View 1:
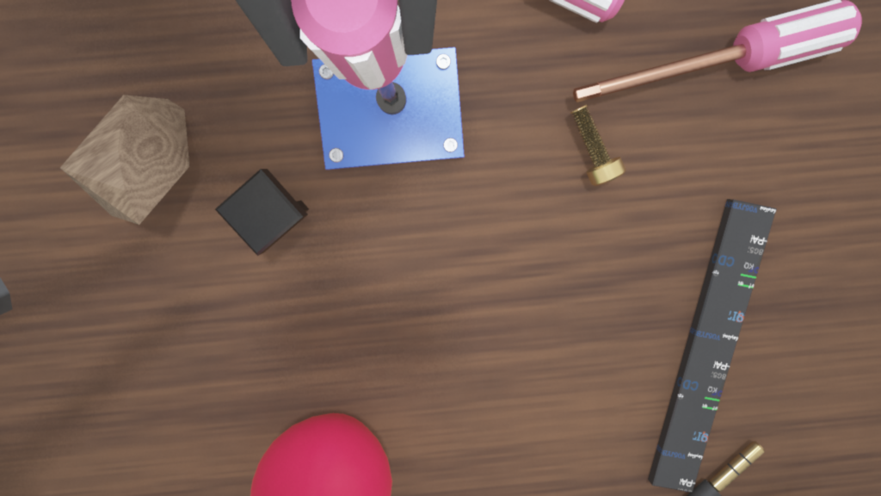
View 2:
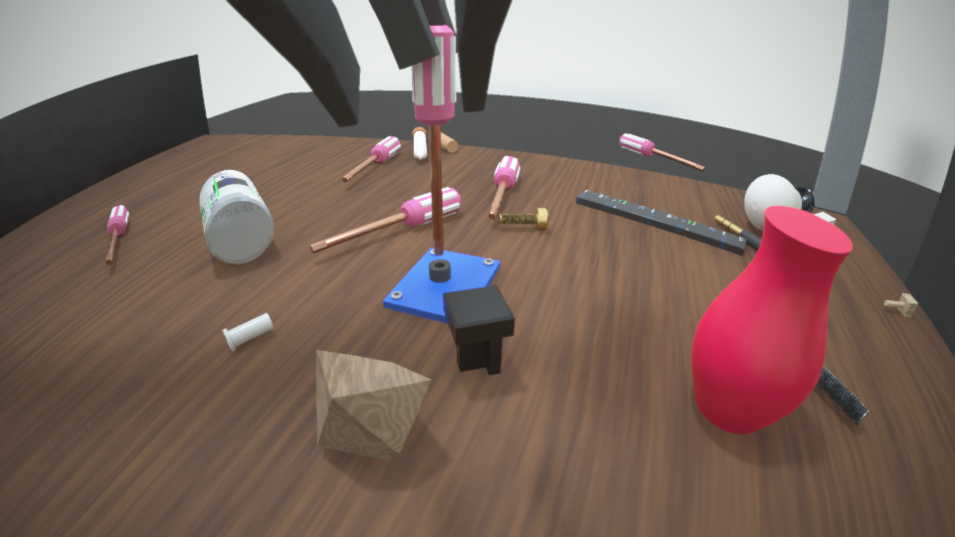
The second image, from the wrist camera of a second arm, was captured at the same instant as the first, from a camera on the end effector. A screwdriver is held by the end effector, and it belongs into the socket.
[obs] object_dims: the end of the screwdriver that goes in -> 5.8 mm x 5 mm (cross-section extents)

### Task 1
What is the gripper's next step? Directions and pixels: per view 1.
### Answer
It's lined up and straight, so slide it straight in.
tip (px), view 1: (389, 94)
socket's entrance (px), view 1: (390, 97)
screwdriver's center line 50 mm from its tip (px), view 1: (377, 70)
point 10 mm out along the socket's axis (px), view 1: (389, 93)
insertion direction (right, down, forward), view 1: [-0.03, -0.15, 0.99]
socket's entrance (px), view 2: (439, 264)
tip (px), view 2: (439, 253)
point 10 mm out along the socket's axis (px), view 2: (438, 248)
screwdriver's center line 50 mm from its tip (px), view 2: (435, 164)
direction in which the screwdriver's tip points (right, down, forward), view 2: [-0.01, 0.85, 0.53]
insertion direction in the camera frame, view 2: [-0.01, 0.85, 0.53]
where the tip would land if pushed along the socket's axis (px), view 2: (439, 264)
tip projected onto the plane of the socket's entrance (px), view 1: (390, 97)
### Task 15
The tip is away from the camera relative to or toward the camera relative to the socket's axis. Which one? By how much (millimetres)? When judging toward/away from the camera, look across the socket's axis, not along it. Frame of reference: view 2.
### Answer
0 mm
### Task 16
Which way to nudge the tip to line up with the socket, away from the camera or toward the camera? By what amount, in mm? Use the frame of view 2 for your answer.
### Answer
0 mm
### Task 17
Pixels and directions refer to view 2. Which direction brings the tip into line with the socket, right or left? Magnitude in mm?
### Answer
0 mm
